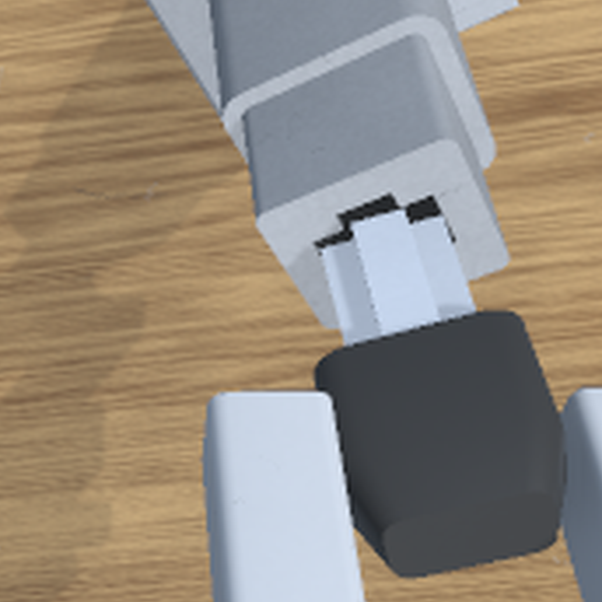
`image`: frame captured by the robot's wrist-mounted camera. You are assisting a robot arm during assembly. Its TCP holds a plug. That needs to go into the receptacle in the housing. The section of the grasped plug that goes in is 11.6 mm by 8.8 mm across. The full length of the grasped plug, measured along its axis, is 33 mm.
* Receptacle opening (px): x=384, y=241
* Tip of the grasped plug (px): x=385, y=253
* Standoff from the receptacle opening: 1.5 mm
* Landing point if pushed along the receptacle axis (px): x=383, y=242
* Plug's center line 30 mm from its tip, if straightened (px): x=443, y=513

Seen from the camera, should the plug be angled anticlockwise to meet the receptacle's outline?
Yes

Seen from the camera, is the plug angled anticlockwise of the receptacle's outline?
No
